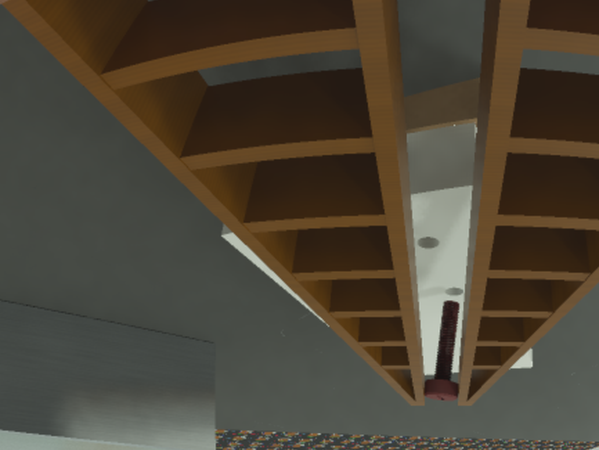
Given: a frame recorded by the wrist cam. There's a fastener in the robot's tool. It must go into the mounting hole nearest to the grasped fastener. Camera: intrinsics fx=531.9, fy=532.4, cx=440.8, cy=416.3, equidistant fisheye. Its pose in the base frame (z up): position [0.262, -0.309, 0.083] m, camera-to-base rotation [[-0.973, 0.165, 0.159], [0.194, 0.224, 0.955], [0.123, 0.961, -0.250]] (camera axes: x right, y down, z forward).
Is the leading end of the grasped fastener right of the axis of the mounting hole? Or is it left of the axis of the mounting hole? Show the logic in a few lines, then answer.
Tip at [451, 303], mounting hole at [454, 291]
Gap along the axis ≈ 3.9 mm
Pushed straight in, it lands at [451, 288]
Its miss has a component of 2.7 px left
Scale that way ≈ 4.28 px/mm
Offset = 2.7 / 4.28 = 0.6 mm
So: left
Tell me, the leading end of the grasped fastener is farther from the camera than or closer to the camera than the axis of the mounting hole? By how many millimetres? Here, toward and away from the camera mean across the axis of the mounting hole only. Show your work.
Tip at [451, 303], mounting hole at [454, 291]
Gap along the axis ≈ 3.9 mm
Pushed straight in, it lands at [451, 288]
Its miss has a component of 3.7 px closer to the camera
Scale that way ≈ 1.89 px/mm
Offset = 3.7 / 1.89 = 2.0 mm
So: closer, 2.0 mm
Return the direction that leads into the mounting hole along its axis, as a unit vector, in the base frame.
[-0.13, -0.01, -0.99]
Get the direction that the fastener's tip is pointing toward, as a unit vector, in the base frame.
[-0.26, -0.08, -0.96]
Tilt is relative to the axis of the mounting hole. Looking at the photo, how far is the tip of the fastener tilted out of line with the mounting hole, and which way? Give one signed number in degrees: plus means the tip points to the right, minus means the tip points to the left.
7°
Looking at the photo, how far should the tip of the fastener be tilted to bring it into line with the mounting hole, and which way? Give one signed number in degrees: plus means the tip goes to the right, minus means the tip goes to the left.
-7°
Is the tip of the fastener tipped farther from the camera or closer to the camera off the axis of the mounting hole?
closer
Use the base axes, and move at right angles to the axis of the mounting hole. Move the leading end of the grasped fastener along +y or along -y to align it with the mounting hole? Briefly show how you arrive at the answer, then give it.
Move right ≈ 0.6 mm, along [-0.98, 0.17, 0.12]
Move farther from the camera ≈ 2.0 mm, along [0.17, 0.99, -0.03]
y: 0.6 × 0.17 + 2.0 × 0.99 = 2.1 mm
So: +y
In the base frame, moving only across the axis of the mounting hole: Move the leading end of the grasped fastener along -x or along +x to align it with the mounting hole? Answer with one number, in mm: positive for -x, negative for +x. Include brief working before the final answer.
Move right ≈ 0.6 mm, along [-0.98, 0.17, 0.12]
Move farther from the camera ≈ 2.0 mm, along [0.17, 0.99, -0.03]
x: 0.6 × -0.98 + 2.0 × 0.17 = -0.2 mm
So: 0.2
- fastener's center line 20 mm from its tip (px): [441, 388]
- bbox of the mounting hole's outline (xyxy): [444, 287, 463, 295]
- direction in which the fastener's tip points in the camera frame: [0.12, -0.99, 0.13]
